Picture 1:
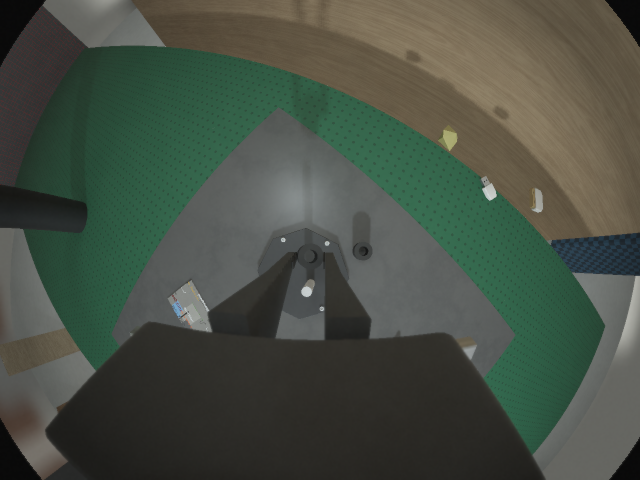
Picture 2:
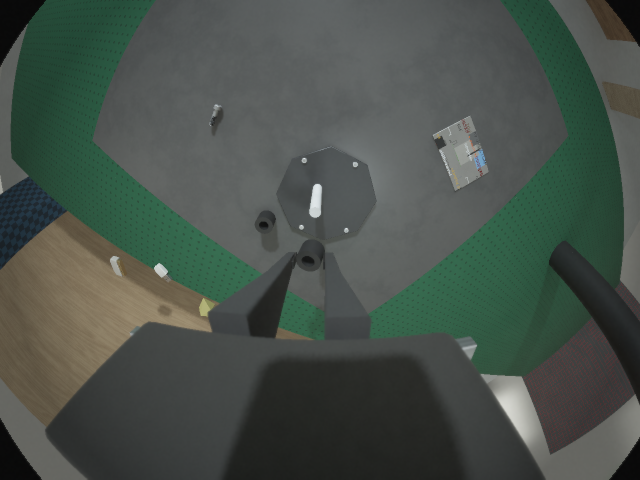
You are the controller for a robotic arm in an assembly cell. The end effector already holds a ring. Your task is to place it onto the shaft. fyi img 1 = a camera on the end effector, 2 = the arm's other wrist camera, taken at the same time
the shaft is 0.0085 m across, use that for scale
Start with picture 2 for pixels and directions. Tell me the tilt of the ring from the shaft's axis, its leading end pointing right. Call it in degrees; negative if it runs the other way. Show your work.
Leading end at [313, 249]
10 mm back along its center line: [310, 256]
If it were straight, that would be at [312, 256]
The difference has a component of 2.5 px left
At about 1.34 px/mm, that's 2.5 / 1.34 = 1.9 mm
Its tail end leans asin(1.9 / 10) = 11° that way, so its leading end points right
Final answer: 11
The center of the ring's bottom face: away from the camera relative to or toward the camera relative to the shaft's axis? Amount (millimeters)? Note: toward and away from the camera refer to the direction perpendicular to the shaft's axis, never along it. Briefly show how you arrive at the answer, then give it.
Leading end at [313, 249], shaft at [315, 212]
Gap along the axis ≈ 5.1 mm
Pushed straight on, it lands at [313, 245]
Its miss has a component of 33.4 px away from the camera
Scale that way ≈ 1.14 px/mm
Offset = 33.4 / 1.14 = 29.3 mm
Final answer: 29.3 mm away
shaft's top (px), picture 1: [306, 291]
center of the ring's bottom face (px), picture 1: [308, 256]
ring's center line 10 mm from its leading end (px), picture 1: [310, 256]
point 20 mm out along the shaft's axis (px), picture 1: [304, 296]
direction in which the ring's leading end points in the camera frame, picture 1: [-0.19, 0.04, 0.98]
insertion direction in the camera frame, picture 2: [0.00, -0.54, 0.84]
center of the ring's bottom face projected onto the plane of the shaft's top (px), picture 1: [308, 255]
